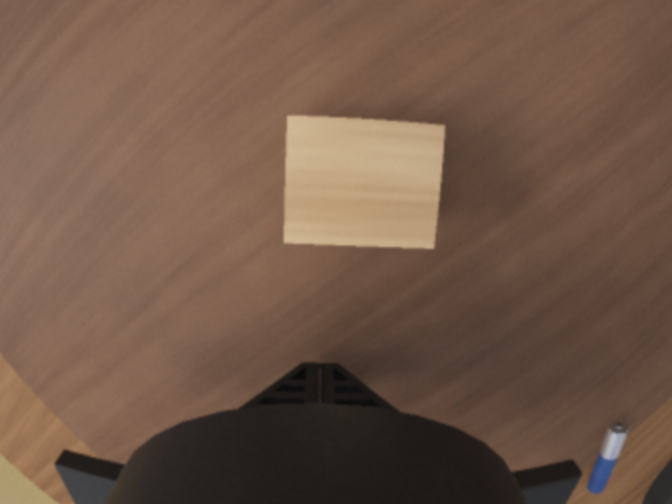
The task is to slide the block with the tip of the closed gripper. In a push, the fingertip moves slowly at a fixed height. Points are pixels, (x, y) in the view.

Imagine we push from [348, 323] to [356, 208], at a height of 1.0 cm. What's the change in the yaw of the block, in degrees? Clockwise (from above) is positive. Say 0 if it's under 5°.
0
